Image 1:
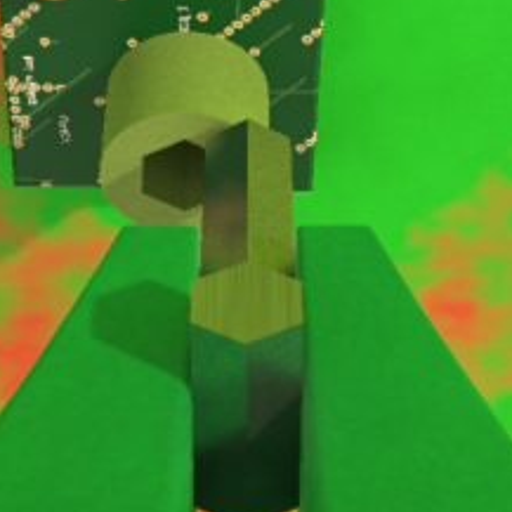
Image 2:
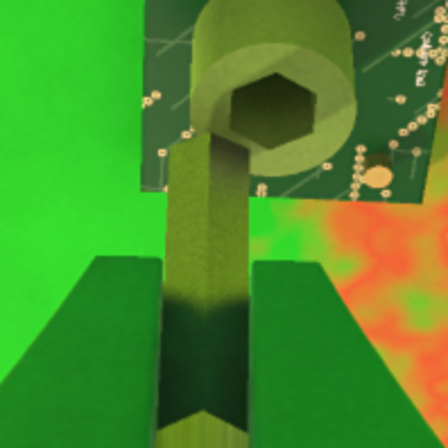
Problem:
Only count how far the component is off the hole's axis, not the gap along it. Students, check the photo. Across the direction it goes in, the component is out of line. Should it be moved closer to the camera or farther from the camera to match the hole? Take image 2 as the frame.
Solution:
Closer

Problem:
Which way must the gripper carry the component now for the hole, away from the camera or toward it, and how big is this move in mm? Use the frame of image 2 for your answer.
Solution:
Toward the camera, 4.3 mm.

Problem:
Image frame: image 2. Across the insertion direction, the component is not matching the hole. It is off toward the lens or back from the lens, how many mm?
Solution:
Back from the lens, 4.3 mm.

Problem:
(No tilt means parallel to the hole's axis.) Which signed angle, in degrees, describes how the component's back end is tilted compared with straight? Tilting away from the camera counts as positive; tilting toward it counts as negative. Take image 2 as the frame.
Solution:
+9.2°

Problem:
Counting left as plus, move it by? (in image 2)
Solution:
-6.2 mm

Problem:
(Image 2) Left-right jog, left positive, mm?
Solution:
-6.2 mm
